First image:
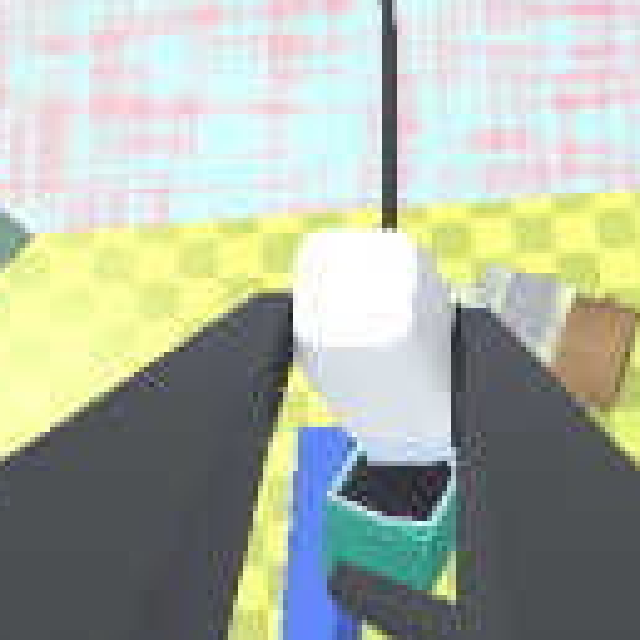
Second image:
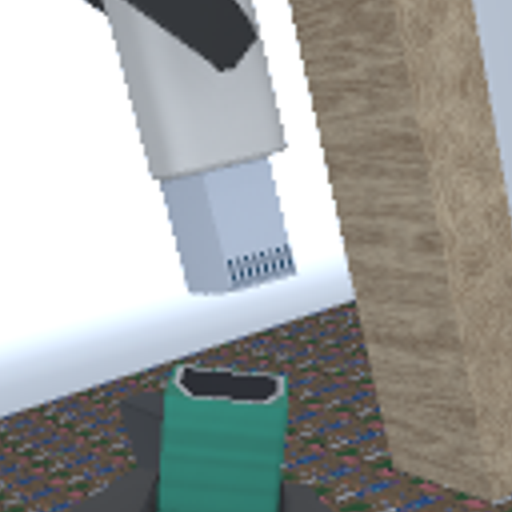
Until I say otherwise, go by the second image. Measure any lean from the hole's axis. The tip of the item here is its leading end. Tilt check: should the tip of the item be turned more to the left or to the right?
left
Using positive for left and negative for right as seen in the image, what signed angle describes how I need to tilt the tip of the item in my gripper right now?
20°
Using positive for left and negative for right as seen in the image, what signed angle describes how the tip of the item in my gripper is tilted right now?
-20°
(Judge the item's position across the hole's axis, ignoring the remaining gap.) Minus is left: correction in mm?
-1 mm
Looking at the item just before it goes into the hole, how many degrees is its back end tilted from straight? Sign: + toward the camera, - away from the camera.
-5°
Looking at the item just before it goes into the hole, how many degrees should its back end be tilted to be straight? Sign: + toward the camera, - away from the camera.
+5°
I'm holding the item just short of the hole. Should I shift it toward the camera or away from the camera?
I should shift it away from the camera.
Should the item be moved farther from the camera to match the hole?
Yes
